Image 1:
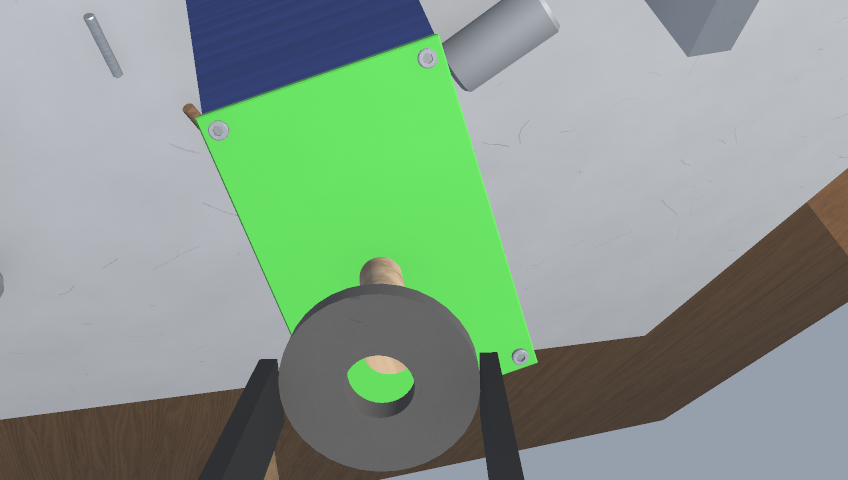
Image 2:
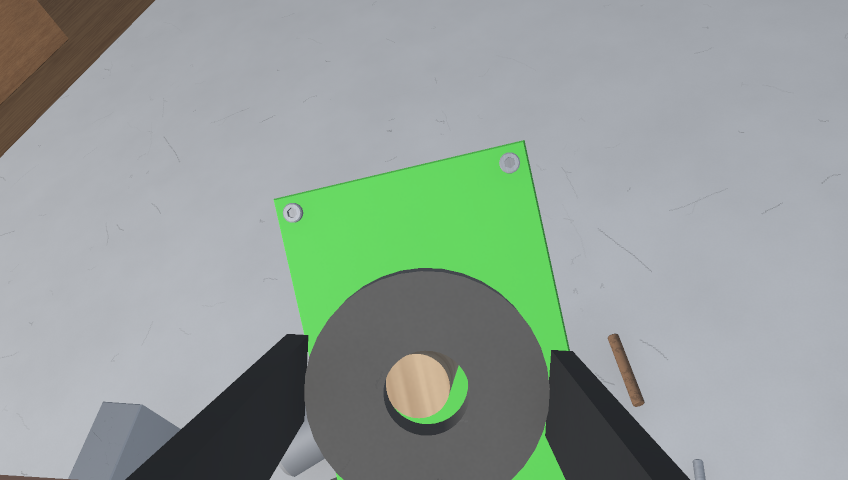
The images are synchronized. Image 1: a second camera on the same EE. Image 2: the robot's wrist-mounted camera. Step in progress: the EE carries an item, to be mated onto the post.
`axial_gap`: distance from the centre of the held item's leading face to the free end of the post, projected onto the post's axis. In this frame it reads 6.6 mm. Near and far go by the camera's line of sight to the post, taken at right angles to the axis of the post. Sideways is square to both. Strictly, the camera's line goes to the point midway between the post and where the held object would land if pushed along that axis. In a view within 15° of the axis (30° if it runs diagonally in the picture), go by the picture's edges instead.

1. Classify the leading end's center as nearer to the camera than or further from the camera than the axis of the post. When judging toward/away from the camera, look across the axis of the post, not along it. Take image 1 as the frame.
Further

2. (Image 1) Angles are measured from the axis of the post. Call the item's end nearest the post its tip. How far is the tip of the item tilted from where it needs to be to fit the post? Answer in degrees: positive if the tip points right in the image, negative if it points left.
+7°

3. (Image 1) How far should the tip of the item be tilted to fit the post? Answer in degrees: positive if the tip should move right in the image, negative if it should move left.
-7°

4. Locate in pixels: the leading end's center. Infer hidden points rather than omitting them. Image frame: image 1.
(381, 373)

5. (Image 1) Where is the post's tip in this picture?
(390, 349)

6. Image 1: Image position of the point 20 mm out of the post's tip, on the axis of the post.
(396, 391)

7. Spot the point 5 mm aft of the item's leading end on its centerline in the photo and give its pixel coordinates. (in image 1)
(379, 383)

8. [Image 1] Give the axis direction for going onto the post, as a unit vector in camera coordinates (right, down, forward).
[-0.11, -0.30, 0.95]

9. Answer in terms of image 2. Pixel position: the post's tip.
(417, 386)

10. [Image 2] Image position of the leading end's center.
(426, 383)

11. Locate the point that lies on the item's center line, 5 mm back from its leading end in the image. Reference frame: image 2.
(426, 391)

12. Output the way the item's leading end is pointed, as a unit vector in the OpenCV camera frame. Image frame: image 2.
[0.02, -0.06, 1.00]

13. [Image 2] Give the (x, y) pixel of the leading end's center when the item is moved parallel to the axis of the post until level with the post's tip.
(431, 375)

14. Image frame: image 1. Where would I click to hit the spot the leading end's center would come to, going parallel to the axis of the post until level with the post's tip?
(380, 360)
